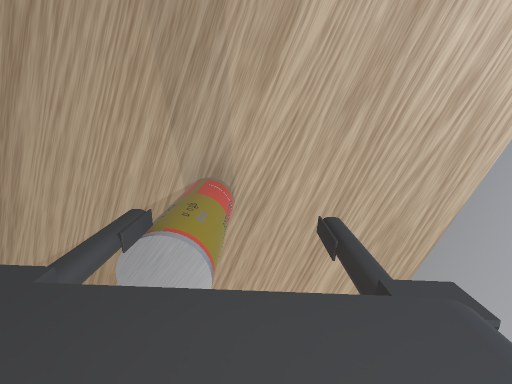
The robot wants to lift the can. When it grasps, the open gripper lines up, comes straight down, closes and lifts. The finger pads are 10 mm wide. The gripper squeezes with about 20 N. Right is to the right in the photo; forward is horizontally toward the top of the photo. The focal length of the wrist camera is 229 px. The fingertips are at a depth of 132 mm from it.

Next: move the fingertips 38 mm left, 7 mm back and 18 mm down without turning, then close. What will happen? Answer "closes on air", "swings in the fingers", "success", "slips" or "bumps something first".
slips

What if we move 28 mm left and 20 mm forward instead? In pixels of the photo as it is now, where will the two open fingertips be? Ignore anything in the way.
(96, 183) and (269, 190)

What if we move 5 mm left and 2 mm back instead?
(143, 221) and (308, 227)

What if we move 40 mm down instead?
(176, 196) and (303, 201)

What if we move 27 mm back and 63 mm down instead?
(187, 217) and (296, 221)

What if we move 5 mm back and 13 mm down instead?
(162, 215) and (311, 221)

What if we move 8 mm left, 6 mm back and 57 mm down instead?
(174, 196) and (289, 201)

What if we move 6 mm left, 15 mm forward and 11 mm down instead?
(146, 186) and (304, 193)

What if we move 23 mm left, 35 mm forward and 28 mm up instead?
(56, 165) and (285, 174)
